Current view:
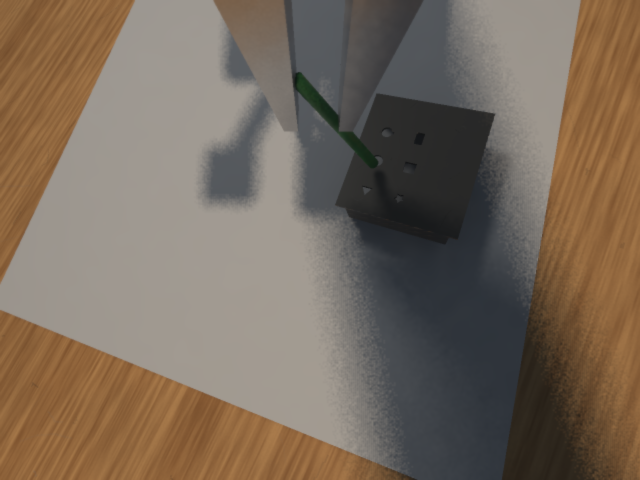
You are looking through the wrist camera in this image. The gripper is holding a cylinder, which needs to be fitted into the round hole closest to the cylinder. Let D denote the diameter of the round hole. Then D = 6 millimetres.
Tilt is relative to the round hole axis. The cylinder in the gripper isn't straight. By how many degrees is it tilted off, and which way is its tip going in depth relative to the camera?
6°, tip toward the camera
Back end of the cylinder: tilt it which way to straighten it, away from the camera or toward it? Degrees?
Toward the camera, 6°
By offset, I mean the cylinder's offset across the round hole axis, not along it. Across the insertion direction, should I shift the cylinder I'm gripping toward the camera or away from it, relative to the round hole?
I should shift it away from the camera.
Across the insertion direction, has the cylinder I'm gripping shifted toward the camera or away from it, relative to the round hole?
It has shifted toward the camera.
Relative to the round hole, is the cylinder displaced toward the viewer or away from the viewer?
Toward the viewer
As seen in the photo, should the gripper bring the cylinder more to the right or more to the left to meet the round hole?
It should bring it more to the right.
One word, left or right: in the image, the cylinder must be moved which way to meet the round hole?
right
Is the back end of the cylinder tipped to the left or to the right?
left
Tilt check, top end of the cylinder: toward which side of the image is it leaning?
Left
